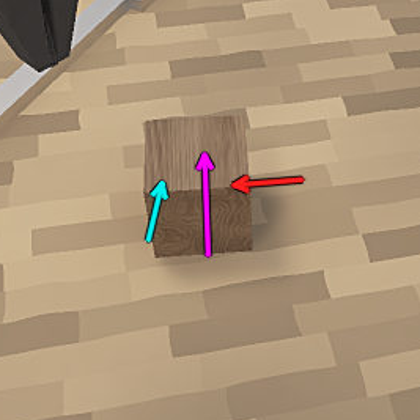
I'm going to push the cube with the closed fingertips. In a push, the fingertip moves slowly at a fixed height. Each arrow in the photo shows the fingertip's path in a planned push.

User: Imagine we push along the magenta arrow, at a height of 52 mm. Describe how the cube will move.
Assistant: It slides, and turns counterclockwise by about 20° (seen from above).
